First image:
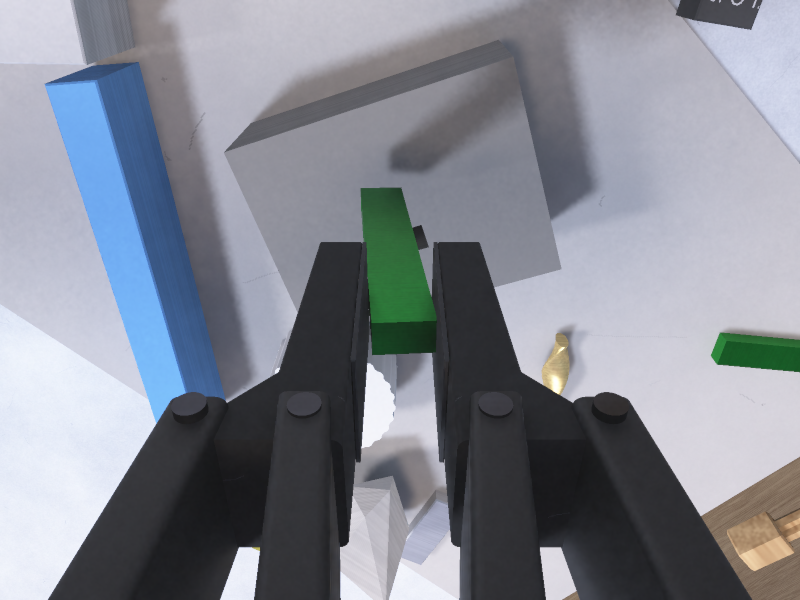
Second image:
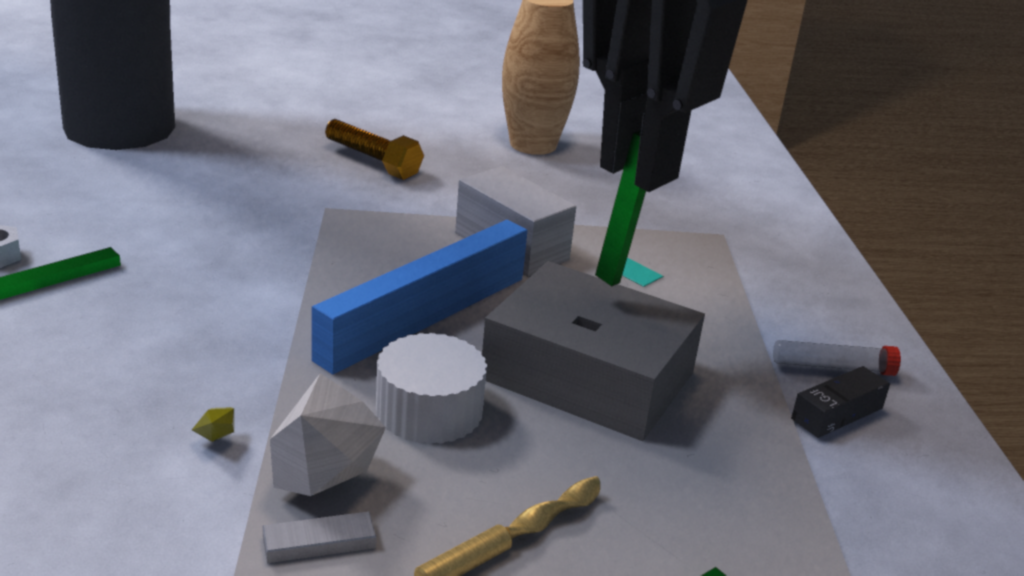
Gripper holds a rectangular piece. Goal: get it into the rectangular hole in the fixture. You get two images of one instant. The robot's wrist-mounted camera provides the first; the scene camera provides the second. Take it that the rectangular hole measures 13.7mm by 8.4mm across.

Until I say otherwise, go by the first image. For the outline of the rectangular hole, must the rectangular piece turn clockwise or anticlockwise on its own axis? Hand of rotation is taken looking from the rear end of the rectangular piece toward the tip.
Anticlockwise
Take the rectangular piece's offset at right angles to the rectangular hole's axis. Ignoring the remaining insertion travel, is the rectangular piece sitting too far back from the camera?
No.
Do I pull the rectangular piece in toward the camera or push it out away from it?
Push it out away from the camera, 20 mm.
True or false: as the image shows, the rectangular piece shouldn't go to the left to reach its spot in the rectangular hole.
True
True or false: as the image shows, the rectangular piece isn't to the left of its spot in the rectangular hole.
False
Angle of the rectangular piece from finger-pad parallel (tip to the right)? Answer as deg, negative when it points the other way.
-5
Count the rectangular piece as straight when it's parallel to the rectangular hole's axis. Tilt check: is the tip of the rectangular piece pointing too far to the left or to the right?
left
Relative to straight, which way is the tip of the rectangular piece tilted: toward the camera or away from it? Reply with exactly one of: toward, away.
away
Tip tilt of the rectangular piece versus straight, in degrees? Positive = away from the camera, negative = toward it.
+3°
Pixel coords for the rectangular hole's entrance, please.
(405, 241)
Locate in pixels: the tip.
(381, 198)
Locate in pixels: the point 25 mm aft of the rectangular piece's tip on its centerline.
(386, 228)
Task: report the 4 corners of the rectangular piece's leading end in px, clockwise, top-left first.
(360, 188), (401, 187), (401, 209), (361, 210)
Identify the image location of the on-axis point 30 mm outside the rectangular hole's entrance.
(404, 283)
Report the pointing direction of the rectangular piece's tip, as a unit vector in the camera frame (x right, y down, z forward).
[-0.08, -0.45, 0.89]
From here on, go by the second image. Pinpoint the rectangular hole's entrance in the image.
(586, 323)
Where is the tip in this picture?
(607, 279)
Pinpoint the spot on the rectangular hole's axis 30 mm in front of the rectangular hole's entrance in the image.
(594, 272)
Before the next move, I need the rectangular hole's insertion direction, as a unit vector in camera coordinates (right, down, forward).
[-0.09, 0.85, 0.51]
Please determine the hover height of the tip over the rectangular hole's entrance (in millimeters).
16
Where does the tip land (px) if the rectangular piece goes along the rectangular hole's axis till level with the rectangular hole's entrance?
(603, 304)
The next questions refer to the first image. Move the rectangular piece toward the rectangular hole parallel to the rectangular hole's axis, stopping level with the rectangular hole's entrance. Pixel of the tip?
(383, 181)
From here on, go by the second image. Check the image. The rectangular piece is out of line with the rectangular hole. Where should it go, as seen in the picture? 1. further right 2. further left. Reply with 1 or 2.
2
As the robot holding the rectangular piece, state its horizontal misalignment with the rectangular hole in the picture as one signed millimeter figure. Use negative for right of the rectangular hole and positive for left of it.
-7 mm
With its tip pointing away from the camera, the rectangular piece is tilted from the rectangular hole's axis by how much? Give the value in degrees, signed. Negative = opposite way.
2
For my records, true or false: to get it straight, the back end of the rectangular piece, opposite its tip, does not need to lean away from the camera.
False
